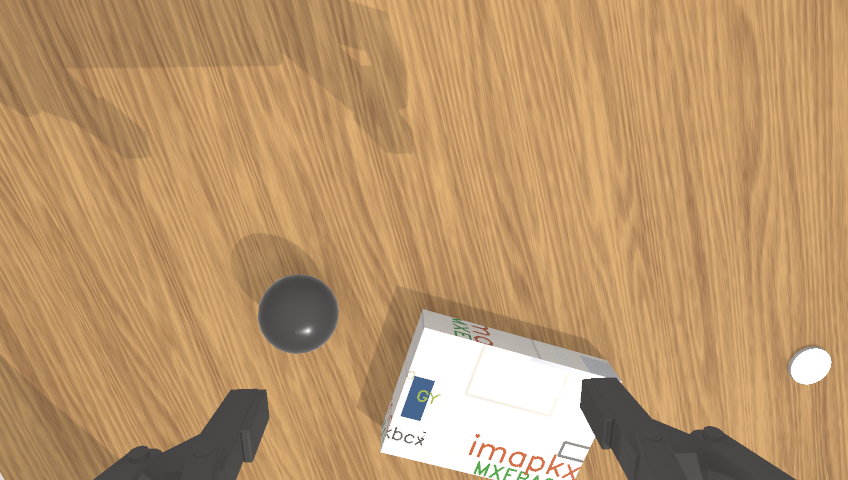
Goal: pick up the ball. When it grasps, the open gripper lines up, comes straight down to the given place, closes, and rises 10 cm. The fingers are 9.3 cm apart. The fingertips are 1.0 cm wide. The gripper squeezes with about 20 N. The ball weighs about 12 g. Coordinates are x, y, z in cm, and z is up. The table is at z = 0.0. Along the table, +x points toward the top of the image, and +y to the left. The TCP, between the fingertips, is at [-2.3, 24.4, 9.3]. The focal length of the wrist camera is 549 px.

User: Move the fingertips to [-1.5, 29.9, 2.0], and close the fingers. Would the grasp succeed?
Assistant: No
